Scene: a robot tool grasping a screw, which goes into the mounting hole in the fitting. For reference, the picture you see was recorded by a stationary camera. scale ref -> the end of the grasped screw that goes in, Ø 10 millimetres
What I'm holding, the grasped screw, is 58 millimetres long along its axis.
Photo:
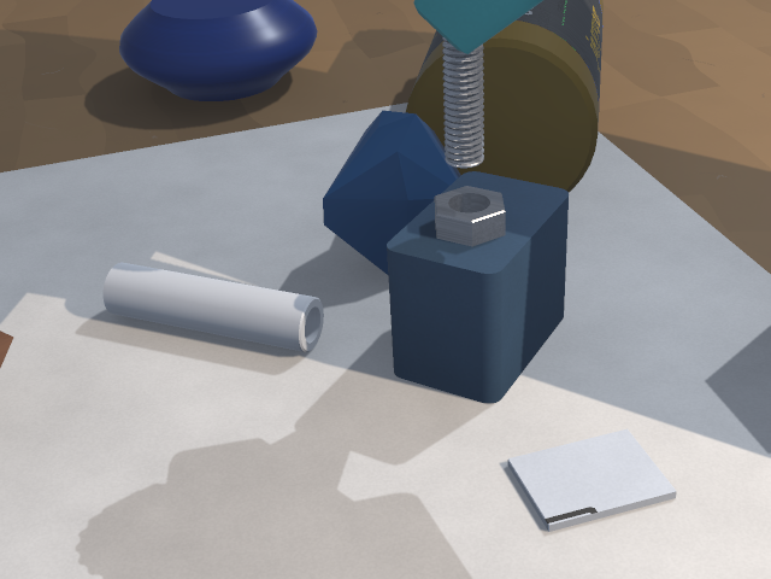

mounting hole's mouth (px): (469, 202)
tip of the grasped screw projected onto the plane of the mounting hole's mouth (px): (465, 201)

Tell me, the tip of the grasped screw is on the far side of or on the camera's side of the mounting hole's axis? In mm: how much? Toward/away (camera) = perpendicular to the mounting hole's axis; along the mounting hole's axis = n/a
far side, 1 mm
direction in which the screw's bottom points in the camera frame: [0.05, 0.85, 0.53]
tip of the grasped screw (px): (464, 160)

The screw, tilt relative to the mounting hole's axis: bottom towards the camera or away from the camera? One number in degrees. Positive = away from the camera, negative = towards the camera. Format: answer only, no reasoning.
-0.3

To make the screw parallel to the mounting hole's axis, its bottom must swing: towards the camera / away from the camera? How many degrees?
away, 0.3 deg
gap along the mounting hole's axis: 12 mm
